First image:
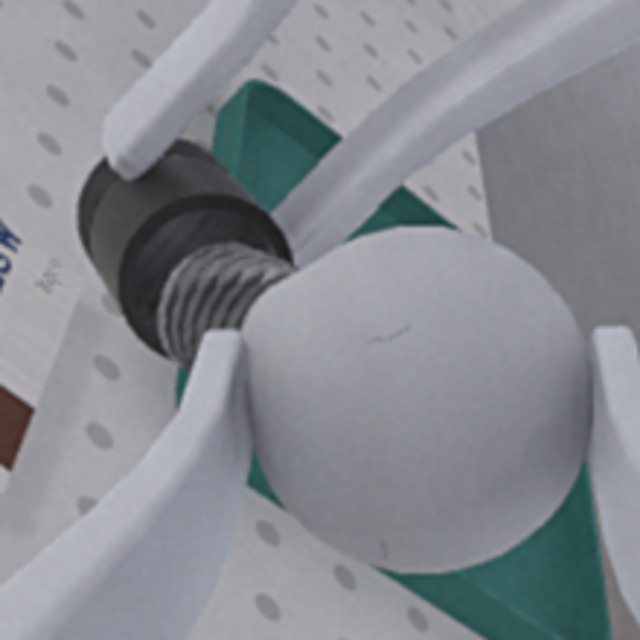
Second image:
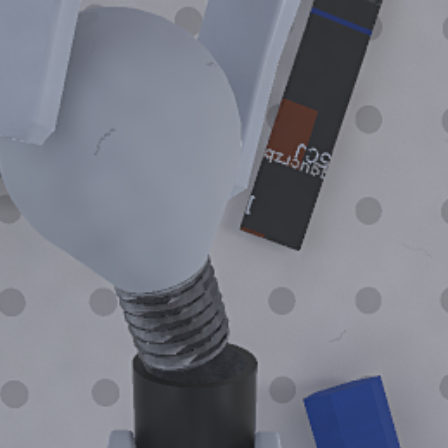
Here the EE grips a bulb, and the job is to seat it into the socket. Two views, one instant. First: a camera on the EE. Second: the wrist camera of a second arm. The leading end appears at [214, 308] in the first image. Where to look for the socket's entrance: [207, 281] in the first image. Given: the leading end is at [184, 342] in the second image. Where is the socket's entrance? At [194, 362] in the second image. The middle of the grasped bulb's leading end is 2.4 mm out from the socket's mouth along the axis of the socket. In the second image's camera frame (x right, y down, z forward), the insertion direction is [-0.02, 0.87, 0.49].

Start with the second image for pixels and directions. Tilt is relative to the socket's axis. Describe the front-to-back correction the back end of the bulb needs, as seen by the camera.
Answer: Leaning away from the camera
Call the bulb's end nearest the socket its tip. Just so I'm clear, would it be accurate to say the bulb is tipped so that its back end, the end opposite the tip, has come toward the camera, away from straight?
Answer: Yes
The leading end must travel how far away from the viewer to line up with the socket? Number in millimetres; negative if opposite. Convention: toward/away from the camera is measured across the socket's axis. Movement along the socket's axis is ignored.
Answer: -1.5
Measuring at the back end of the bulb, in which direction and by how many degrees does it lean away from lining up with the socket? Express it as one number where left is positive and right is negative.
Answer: +14°
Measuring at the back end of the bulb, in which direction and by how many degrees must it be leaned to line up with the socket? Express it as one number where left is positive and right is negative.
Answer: -14°
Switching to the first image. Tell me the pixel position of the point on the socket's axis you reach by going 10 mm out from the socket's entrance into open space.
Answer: [232, 314]
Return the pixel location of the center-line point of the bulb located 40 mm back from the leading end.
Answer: [486, 429]
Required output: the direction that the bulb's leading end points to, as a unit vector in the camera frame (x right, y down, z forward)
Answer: [-0.67, -0.31, 0.67]
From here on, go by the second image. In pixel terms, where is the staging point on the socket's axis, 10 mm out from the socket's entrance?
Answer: [194, 295]
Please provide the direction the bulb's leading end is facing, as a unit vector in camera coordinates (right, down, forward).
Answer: [0.22, 0.69, 0.69]
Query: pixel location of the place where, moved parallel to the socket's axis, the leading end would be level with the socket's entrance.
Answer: [184, 358]
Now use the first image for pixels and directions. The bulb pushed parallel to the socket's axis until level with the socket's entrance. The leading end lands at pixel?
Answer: [208, 300]
